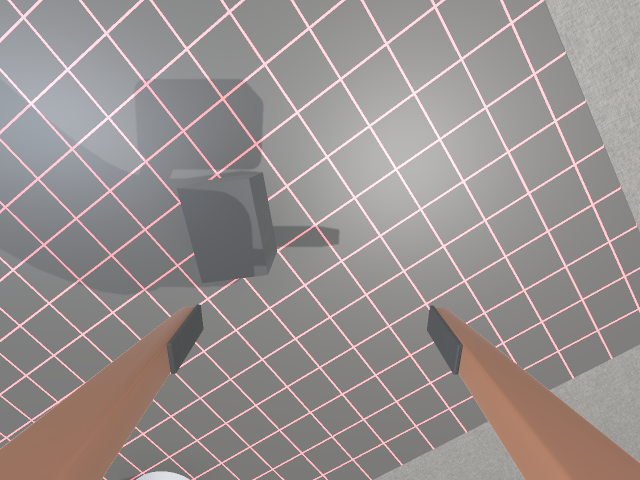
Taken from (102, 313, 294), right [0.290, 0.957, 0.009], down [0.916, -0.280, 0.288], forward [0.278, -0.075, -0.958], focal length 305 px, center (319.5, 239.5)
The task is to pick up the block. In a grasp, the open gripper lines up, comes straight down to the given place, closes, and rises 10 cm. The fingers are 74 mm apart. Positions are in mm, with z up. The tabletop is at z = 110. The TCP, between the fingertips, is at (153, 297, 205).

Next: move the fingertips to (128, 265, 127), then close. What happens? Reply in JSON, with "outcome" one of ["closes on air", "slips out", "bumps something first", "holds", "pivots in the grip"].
{"outcome": "holds"}

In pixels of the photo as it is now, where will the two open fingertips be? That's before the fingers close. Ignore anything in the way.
(181, 220) and (313, 221)

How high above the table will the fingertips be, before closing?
17 mm

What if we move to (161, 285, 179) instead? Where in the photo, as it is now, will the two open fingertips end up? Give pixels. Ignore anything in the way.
(204, 309) and (380, 309)

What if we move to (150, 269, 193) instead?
(140, 313) and (340, 314)

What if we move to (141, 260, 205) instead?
(80, 316) and (308, 317)

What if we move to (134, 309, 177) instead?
(237, 231) and (423, 232)
